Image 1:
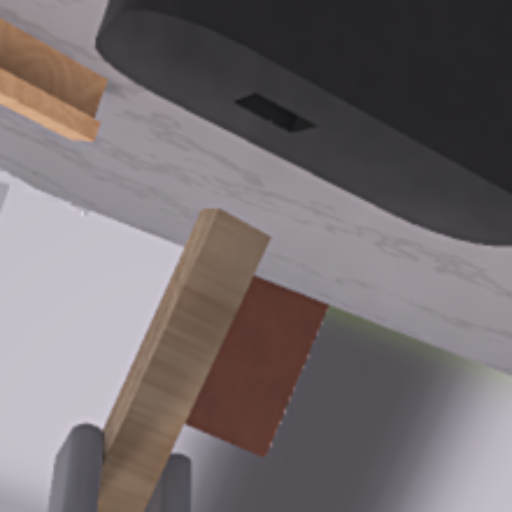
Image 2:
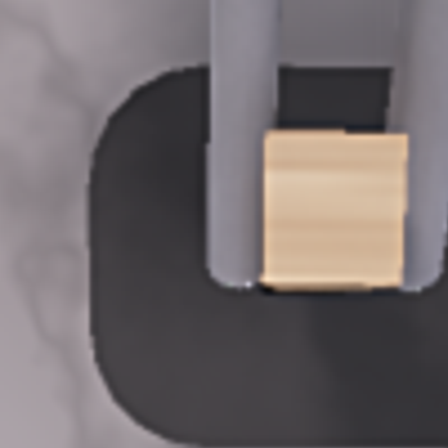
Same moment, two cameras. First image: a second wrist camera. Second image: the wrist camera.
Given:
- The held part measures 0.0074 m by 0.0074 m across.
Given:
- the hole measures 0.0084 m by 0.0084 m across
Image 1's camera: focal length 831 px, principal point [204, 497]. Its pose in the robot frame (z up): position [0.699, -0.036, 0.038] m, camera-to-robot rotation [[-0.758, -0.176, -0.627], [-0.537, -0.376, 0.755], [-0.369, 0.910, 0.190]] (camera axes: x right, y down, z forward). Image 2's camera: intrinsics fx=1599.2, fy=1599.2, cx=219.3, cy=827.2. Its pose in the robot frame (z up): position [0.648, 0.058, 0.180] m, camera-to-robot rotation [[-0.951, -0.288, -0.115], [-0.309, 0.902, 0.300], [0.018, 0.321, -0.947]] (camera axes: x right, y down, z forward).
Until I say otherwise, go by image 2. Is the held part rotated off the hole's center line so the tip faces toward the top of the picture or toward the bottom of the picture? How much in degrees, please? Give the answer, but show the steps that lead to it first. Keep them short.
Tip at [320, 246]
50 mm back along its center line: [329, 222]
If it were straight, that would be at [382, 228]
The difference has a component of 6.3 px toward the top of the picture
At about 17.35 px/mm, that's 6.3 / 17.35 = 0.4 mm
Its rear end leans asin(0.4 / 50) = 0° that way
Answer: 0°
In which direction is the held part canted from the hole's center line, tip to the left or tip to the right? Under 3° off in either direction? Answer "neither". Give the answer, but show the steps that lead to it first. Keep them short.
Tip at [320, 246]
50 mm back along its center line: [329, 222]
If it were straight, that would be at [382, 228]
The difference has a component of 53.1 px to the left
At about 16.21 px/mm, that's 53.1 / 16.21 = 3.3 mm
Its rear end leans asin(3.3 / 50) = 4° that way, so its tip points to the right
Answer: right
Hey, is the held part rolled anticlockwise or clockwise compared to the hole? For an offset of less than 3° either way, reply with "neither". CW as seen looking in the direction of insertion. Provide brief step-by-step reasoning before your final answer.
Across its tip, its midline runs from [279, 246] to [360, 247]
Matched to the hole, that would run from [279, 246] to [360, 247]
So it's rolled about 0°
Answer: neither
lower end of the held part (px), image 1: [235, 222]
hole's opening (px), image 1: [274, 114]
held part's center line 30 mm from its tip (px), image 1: [135, 443]
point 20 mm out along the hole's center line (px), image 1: [212, 275]
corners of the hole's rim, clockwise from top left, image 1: [232, 102], [256, 93], [318, 126], [290, 133]
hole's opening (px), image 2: [305, 249]
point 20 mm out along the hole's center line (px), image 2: [321, 244]
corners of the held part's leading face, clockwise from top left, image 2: [280, 203], [361, 204], [358, 289], [278, 289]
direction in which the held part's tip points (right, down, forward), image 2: [0.05, -0.31, 0.95]
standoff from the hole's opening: 13.2 mm
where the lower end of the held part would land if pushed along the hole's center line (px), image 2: [309, 250]
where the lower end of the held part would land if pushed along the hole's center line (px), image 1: [277, 115]
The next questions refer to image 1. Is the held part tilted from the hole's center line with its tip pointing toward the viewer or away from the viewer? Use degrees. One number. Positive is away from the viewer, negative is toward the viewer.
1
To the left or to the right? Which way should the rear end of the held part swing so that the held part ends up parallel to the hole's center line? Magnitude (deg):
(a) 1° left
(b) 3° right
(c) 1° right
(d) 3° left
b
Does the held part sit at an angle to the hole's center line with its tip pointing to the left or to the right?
right
